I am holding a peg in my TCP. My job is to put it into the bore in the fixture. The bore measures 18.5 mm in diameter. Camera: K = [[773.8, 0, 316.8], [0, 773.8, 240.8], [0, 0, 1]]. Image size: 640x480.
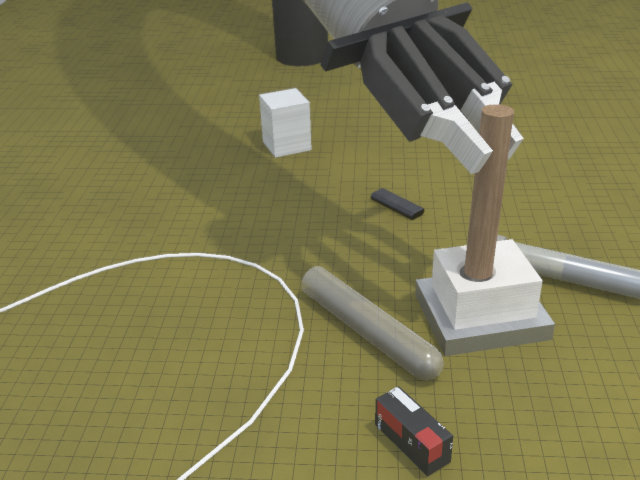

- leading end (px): x=478, y=271
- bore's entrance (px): x=476, y=270
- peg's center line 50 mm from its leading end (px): x=487, y=193
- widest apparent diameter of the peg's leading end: 28 px
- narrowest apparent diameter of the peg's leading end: 16 px
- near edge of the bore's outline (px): x=475, y=279
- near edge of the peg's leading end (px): x=477, y=279
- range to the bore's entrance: 44.9 cm
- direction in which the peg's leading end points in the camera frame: [0.01, 0.84, 0.54]
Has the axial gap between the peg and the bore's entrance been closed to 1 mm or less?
yes
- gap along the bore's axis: 0.04 cm
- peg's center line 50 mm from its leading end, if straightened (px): x=486, y=194
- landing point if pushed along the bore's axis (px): x=478, y=271
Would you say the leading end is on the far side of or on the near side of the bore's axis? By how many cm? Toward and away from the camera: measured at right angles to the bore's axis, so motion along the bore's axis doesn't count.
near side, 0.12 cm
